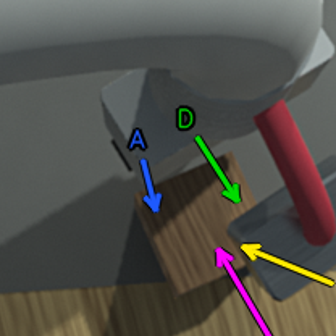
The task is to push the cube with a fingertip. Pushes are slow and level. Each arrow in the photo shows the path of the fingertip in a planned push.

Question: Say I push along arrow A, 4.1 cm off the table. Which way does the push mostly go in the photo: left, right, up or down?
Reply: down

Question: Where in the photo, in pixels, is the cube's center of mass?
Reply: (202, 226)

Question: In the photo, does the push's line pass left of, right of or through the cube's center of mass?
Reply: Left of it

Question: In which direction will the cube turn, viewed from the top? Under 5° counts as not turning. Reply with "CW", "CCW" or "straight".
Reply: CCW
